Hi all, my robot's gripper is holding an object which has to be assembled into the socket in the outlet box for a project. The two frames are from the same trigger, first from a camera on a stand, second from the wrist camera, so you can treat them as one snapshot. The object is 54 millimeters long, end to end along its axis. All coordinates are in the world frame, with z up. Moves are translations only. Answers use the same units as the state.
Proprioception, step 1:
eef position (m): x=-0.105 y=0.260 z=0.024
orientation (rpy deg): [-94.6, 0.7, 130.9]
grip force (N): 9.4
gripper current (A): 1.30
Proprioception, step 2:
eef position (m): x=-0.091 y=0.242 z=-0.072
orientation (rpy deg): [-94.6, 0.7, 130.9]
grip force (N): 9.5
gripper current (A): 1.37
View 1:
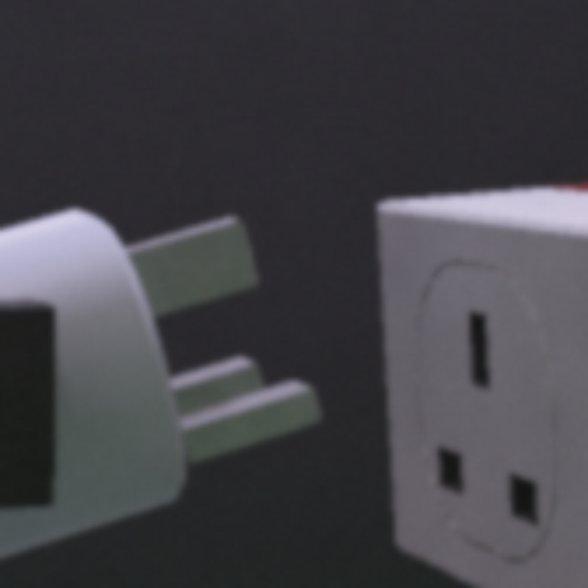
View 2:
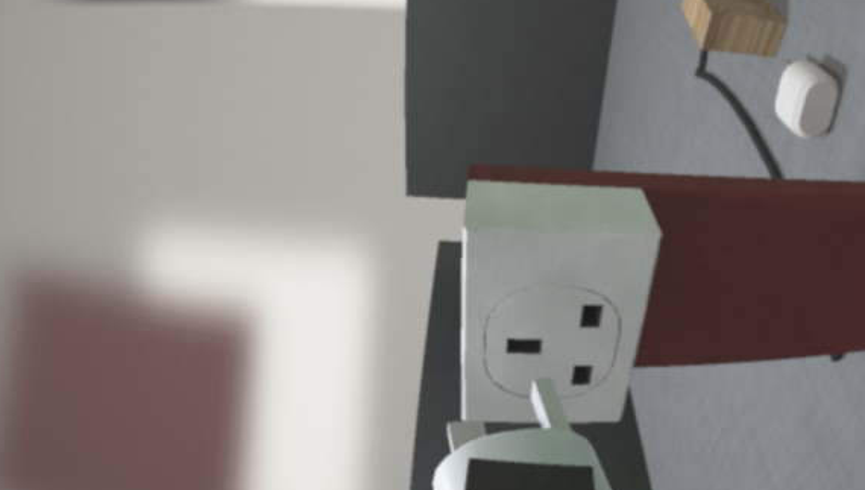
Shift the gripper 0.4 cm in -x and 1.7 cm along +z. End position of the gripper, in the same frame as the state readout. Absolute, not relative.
x=-0.095 y=0.242 z=-0.055
